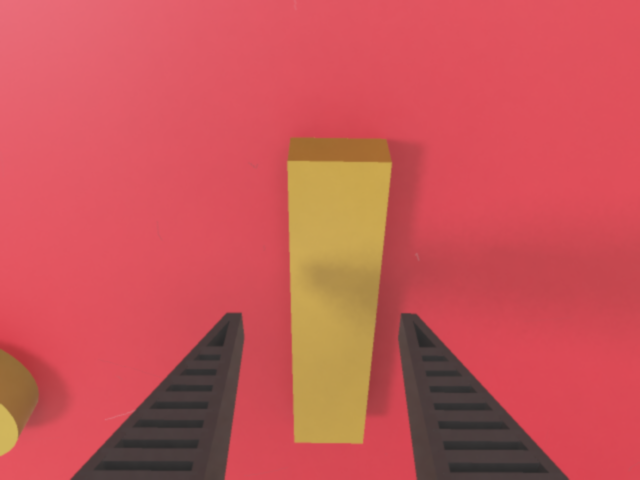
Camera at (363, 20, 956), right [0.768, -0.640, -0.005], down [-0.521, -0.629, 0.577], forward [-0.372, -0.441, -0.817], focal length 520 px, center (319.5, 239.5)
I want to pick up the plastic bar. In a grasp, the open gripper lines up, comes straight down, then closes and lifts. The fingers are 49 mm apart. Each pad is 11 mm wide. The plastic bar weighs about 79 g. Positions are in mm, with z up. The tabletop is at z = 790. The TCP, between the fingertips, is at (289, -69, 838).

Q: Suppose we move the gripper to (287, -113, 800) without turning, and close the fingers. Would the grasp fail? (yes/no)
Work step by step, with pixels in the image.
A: Open fingertips: (326, 319) and (446, 320)
Their height above the table: 10 mm
Way in: a finger hits the plastic bar at (327, 321).
Answer: yes

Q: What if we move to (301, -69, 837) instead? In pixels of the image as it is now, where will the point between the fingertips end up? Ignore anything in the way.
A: (351, 304)

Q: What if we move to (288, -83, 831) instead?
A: (346, 333)

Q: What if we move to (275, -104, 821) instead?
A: (352, 360)

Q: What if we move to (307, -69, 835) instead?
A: (366, 290)

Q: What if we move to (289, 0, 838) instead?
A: (146, 173)

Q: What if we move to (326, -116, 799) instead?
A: (472, 274)
